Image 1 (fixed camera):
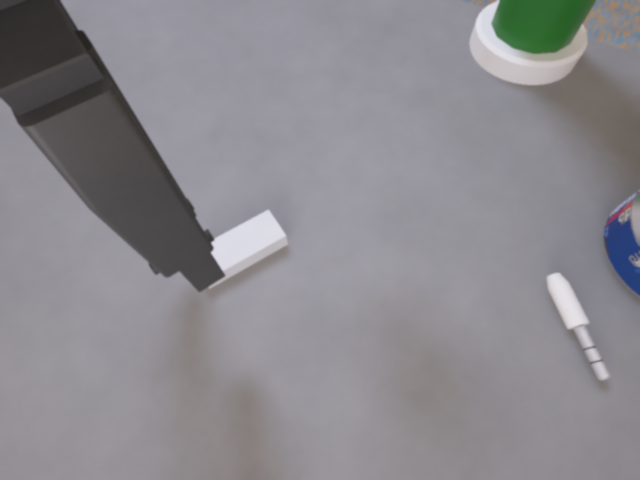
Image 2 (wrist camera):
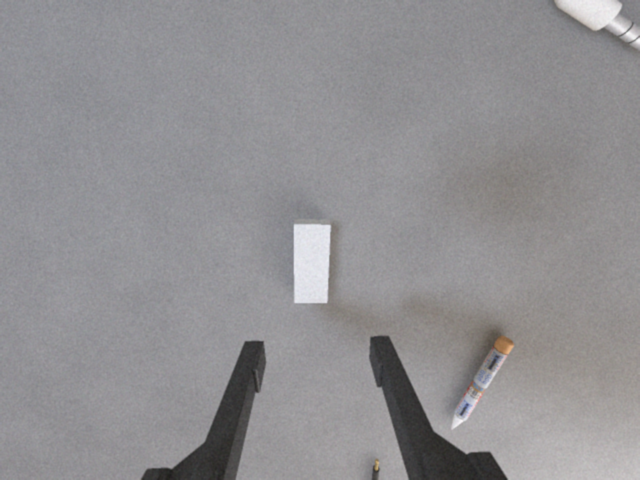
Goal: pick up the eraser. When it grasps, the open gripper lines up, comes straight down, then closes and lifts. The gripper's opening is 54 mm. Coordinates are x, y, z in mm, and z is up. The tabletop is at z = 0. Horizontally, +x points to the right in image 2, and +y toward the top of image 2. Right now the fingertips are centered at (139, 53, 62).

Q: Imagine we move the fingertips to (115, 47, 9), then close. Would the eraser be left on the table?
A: Yes

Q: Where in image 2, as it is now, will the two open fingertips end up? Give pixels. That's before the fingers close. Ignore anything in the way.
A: (244, 302) and (320, 299)

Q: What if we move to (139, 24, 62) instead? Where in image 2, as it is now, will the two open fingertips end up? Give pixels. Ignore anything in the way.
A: (269, 391) and (366, 387)

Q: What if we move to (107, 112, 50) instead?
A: (192, 234) and (305, 231)

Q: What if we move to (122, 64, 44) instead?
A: (239, 311) and (334, 307)

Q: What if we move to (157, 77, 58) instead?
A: (300, 305) and (407, 301)

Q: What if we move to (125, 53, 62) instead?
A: (238, 352) and (343, 347)

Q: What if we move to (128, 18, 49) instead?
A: (254, 379) and (342, 376)

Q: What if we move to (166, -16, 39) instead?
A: (317, 402) and (393, 398)
